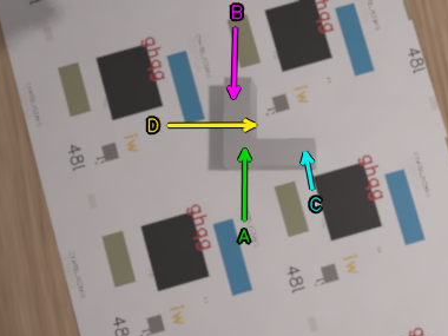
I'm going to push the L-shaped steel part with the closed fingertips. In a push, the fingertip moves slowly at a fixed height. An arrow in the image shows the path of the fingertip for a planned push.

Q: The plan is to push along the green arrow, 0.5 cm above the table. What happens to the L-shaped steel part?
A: It slides, and turns clockwise by about 30° (seen from above).

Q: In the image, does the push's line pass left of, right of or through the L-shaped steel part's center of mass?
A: Left of it

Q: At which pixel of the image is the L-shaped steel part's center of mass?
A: [259, 137]

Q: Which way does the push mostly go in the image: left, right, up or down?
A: up

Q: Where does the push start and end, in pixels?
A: From [244, 219] to [244, 150]
